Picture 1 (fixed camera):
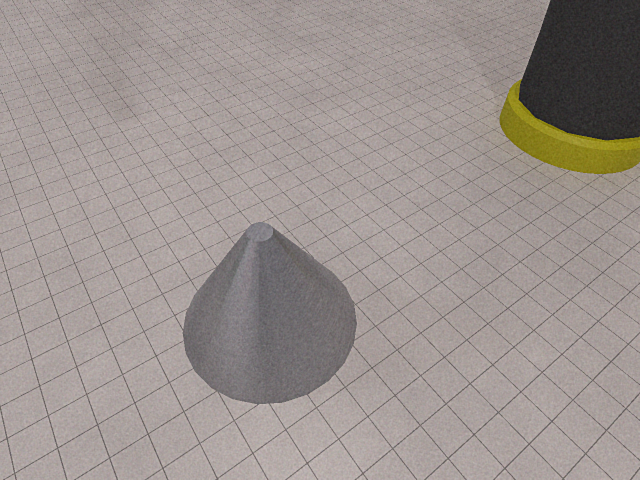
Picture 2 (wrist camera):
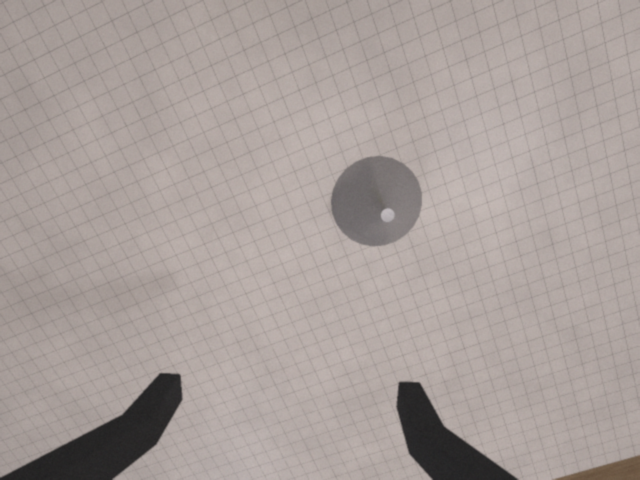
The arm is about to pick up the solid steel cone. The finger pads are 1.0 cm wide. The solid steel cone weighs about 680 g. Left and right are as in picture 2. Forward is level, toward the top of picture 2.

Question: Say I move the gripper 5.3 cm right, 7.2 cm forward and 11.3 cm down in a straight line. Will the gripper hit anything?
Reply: No
